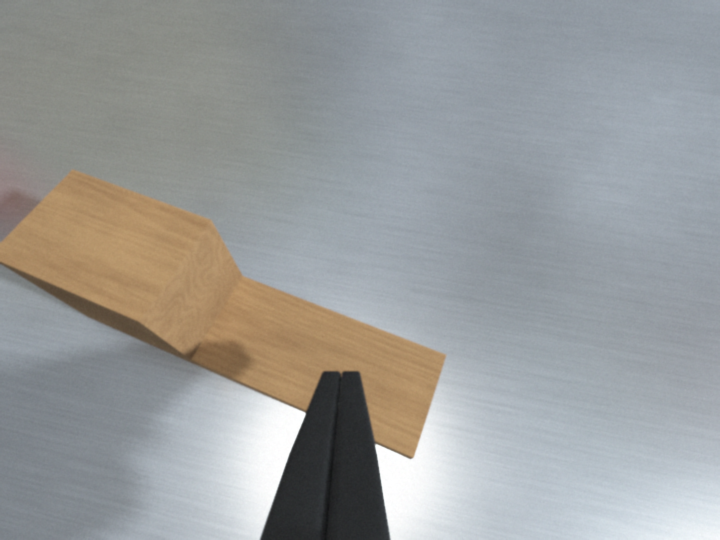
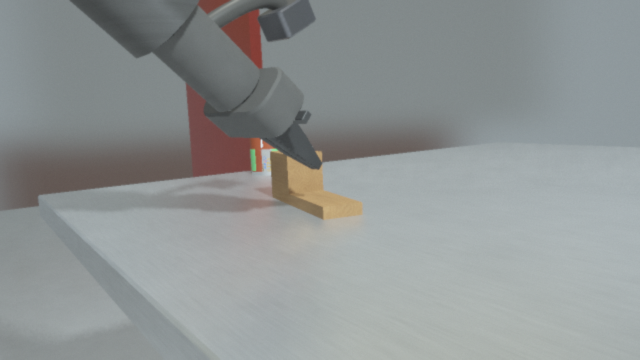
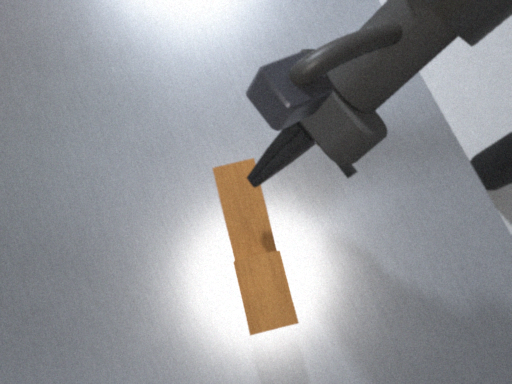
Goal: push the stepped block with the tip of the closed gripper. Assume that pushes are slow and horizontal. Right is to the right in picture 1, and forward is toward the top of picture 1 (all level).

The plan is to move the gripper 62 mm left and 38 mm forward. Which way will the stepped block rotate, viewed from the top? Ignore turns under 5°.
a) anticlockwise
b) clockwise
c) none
c

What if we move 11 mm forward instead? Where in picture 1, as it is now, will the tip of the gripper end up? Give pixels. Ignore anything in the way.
(342, 344)
